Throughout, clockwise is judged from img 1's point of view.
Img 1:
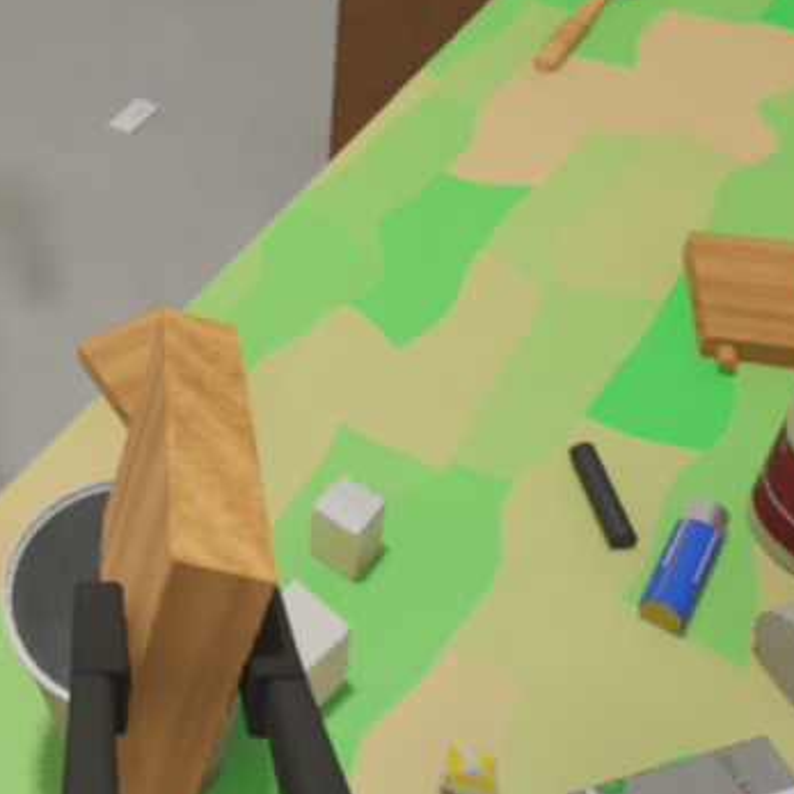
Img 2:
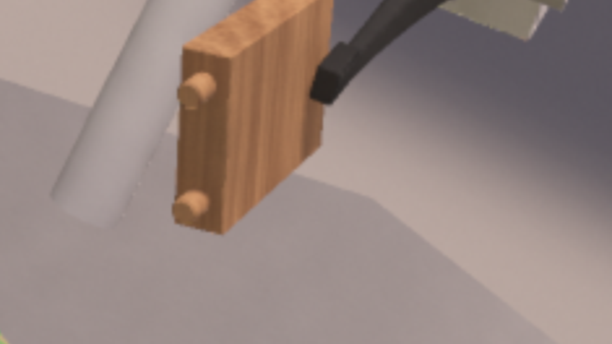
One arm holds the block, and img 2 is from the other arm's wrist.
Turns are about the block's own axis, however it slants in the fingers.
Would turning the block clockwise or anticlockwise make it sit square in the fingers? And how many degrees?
anticlockwise, 12 deg
